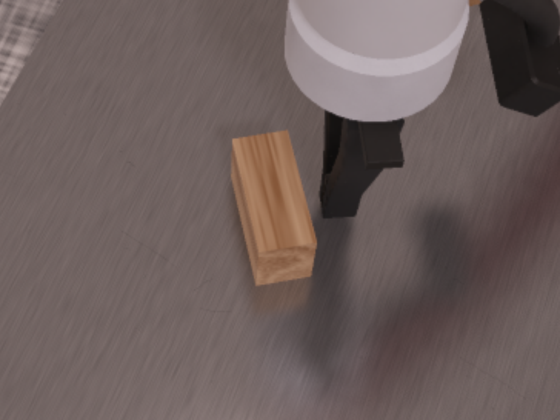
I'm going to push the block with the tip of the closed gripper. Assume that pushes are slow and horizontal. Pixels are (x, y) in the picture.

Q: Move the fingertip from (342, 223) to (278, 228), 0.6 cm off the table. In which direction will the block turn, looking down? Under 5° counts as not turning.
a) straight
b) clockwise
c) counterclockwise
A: b
